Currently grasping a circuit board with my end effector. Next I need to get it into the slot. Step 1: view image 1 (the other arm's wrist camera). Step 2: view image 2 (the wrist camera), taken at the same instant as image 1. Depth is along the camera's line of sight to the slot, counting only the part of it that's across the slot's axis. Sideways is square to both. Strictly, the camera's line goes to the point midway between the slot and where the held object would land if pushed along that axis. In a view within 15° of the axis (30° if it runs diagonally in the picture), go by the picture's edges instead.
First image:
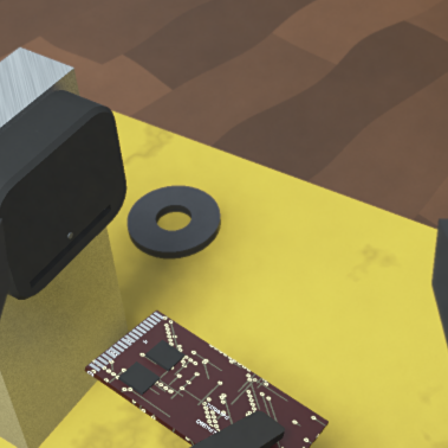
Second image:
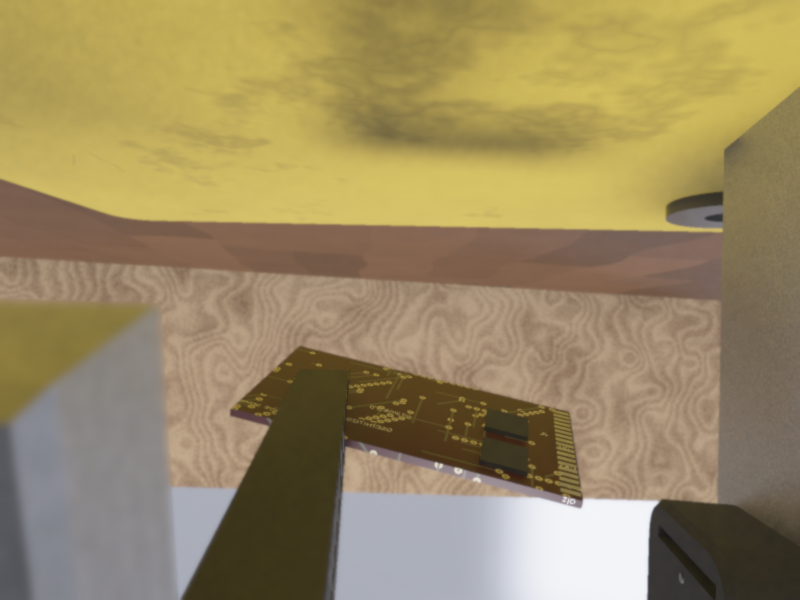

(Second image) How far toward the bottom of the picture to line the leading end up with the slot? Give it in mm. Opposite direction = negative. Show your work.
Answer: Leading end at [575, 453], slot at [682, 557]
Gap along the axis ≈ 24.1 mm
Pushed straight in, it lands at [699, 463]
Its miss has a component of 95.8 px toward the top of the picture
Scale that way ≈ 5.14 px/mm
Offset = 95.8 / 5.14 = 18.6 mm
So: +18.6
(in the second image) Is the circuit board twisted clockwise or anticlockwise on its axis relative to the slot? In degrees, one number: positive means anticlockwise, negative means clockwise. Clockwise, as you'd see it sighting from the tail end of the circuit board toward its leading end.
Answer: -19
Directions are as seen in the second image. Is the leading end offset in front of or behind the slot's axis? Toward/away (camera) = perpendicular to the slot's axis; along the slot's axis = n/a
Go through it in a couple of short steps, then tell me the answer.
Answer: The second image: leading end at [575, 453], slot at [682, 557]
The first image: leading end at [122, 338], slot at [72, 244]
Let g be the gap along the axis, d the offset away from the second image's camera, and s the offset downward in the second image
s ≈ -18.6 mm
In the second image it looks 19.0 mm out along the axis: 0.96 g + 0.27 d + 0.02 s = 19.0
In the first image it looks 19.5 mm across the axis (down is positive): -0.94 d - 0.34 s = 19.5
Solving: g = 24.1 mm, d = -14.0 mm
So: In front
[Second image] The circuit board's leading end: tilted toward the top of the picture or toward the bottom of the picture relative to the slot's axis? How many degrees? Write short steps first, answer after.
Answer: Leading end at [575, 453]
50 mm back along its center line: [341, 394]
If it were straight, that would be at [336, 435]
The difference has a component of 40.1 px toward the top of the picture
At about 4.71 px/mm, that's 40.1 / 4.71 = 8.5 mm
Its tail end leans asin(8.5 / 50) = 10° that way, so its leading end points toward the bottom of the picture
So: 10 degrees down
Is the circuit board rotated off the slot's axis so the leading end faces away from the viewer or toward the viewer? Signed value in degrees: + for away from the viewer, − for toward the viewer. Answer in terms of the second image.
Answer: +3
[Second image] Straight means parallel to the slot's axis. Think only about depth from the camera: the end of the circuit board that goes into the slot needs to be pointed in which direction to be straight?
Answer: Toward the camera
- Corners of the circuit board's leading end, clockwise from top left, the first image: [85, 366], [156, 309], [155, 313], [84, 370]
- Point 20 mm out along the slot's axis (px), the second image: [585, 547]
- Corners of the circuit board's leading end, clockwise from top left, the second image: [570, 412], [584, 501], [581, 509], [568, 418]
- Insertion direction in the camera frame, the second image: [0.99, 0.04, -0.15]
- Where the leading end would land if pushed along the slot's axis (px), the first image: [64, 308]
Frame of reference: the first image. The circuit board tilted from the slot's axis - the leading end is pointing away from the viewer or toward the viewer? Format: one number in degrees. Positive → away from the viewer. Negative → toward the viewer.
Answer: -8
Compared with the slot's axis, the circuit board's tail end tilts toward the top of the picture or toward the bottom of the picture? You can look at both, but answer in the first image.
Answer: Down
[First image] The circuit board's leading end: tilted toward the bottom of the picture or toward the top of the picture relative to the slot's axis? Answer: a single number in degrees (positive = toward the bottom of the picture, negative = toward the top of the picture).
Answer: -6
